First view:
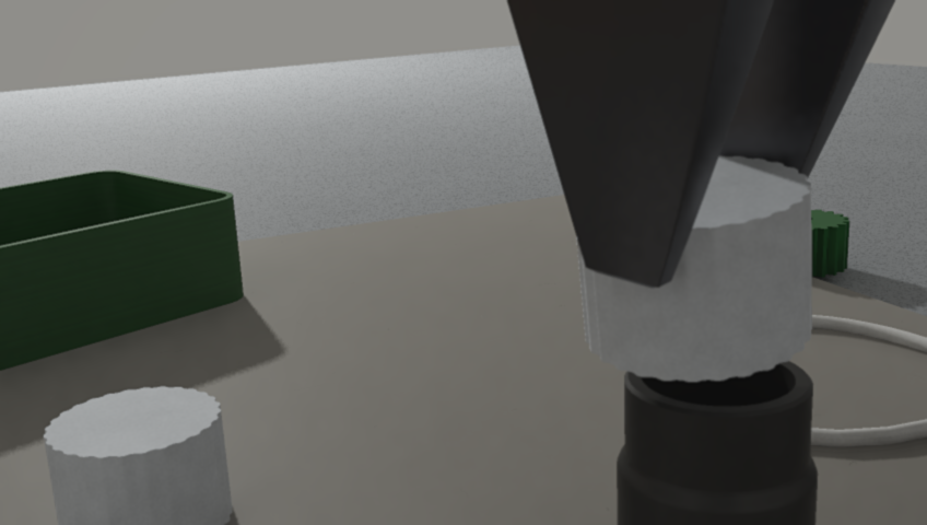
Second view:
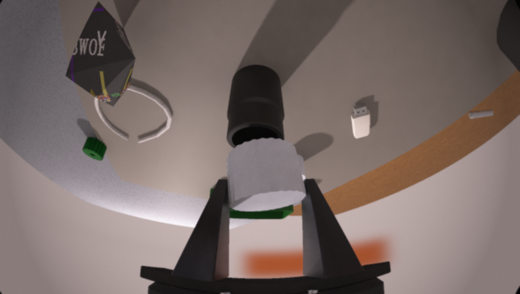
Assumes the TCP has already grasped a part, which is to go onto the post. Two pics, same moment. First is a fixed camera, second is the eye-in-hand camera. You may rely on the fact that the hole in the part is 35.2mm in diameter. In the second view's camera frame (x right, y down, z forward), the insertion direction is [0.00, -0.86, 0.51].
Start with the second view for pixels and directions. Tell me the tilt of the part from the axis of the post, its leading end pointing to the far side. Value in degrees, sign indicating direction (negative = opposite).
-0.1
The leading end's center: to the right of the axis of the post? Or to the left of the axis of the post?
right
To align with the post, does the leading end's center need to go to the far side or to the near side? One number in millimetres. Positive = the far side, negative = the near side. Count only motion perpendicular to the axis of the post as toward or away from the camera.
-2.7
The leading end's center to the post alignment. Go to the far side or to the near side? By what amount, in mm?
near side, 2.7 mm
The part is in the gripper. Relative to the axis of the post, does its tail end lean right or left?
right
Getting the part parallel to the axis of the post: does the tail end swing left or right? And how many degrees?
left, 7.0°
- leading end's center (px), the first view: [695, 329]
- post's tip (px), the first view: [717, 376]
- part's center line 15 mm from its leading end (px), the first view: [692, 253]
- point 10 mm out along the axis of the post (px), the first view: [718, 325]
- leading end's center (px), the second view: [261, 157]
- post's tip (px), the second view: [255, 140]
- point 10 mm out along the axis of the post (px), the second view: [255, 155]
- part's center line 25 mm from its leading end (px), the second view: [267, 199]
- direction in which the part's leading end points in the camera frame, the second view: [-0.12, -0.85, 0.51]
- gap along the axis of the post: 9.9 mm
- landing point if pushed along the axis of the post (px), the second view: [261, 143]
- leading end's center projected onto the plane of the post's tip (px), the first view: [695, 379]
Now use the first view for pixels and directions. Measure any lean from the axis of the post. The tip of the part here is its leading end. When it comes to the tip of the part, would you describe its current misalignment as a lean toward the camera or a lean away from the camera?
Away
